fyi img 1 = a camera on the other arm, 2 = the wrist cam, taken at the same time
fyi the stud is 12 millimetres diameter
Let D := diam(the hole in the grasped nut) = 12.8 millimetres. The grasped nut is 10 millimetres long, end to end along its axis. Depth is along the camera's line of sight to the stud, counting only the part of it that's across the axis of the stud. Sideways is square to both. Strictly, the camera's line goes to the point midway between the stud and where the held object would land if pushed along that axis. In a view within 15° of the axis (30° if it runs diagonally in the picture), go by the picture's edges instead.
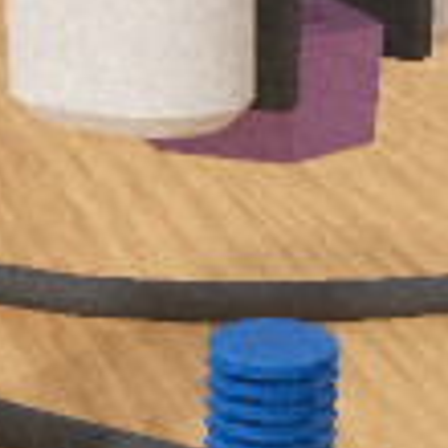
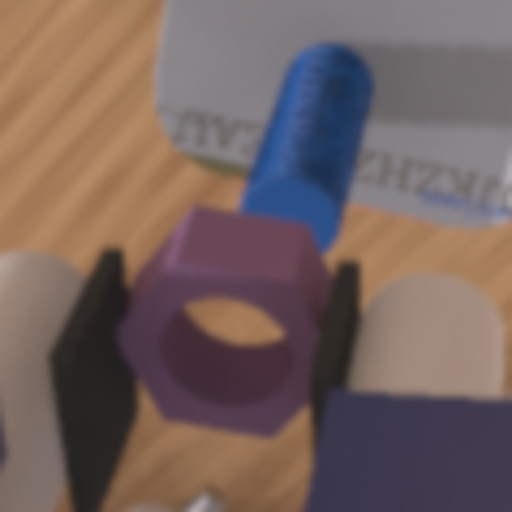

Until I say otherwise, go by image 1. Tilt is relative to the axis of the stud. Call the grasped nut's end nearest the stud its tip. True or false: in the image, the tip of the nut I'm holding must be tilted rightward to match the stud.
True
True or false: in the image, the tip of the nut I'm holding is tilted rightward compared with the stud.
False
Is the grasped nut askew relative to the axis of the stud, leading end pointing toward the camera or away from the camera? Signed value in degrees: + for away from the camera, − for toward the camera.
1
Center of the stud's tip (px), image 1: x=273, y=338
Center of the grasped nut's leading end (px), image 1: x=243, y=130
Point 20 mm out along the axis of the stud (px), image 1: x=280, y=114
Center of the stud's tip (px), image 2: x=288, y=221
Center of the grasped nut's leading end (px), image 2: x=242, y=292
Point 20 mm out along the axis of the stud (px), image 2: x=258, y=323
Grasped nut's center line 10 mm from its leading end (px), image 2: x=225, y=353
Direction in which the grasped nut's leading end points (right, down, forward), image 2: [-0.03, -0.53, 0.85]
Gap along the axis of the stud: 19 mm
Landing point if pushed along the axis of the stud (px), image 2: x=271, y=201
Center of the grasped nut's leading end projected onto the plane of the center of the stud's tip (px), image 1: x=238, y=338
